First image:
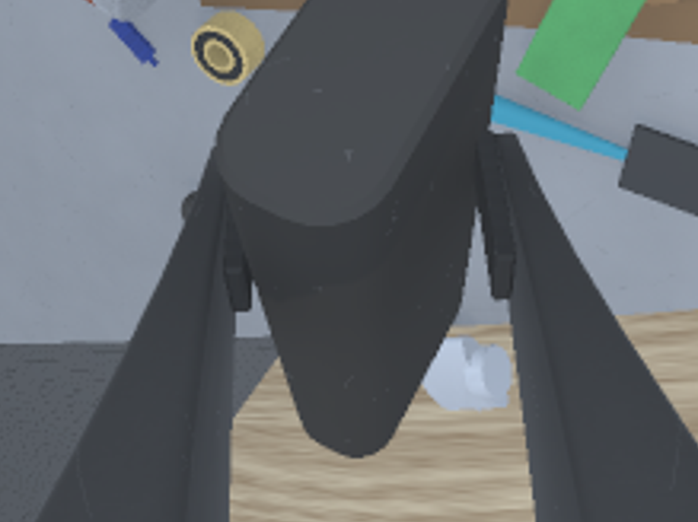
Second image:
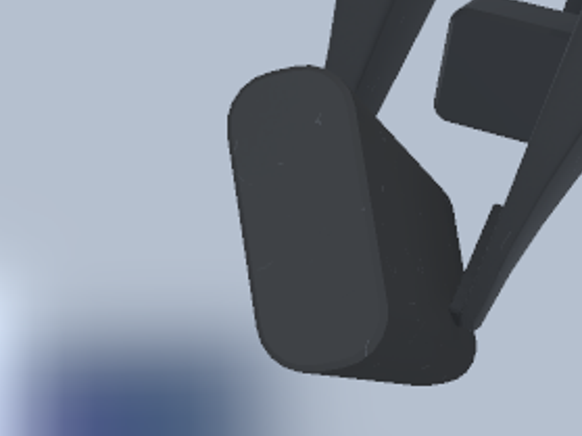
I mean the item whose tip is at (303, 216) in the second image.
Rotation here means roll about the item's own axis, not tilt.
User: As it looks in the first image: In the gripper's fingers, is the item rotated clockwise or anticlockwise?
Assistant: clockwise
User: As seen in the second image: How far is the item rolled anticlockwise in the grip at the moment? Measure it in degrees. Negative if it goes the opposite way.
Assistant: 30
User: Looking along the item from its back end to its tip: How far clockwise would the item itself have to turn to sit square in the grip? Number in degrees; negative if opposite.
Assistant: -30
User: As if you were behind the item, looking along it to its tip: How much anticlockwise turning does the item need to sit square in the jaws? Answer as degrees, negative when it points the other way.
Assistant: 30
